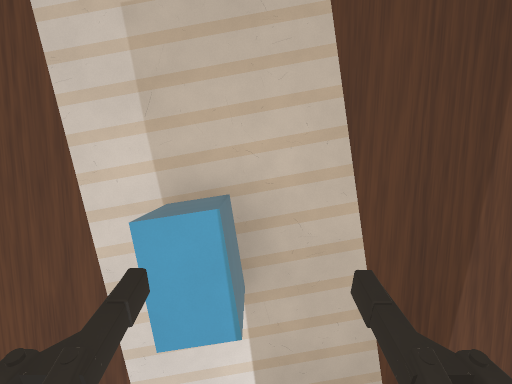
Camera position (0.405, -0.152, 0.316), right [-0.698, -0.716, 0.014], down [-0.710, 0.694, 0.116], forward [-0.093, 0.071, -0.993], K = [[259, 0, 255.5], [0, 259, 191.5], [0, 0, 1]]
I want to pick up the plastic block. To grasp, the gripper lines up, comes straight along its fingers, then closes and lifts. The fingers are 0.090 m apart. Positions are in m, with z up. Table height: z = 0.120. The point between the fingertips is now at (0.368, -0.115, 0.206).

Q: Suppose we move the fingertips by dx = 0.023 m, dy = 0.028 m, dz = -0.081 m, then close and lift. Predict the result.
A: It's held firmly, and lifts cleanly.

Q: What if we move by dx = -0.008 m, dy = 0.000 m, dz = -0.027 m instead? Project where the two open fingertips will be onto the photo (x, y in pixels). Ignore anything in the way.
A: (178, 267) and (343, 269)

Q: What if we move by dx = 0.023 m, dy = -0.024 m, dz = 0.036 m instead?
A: (96, 228) and (407, 231)
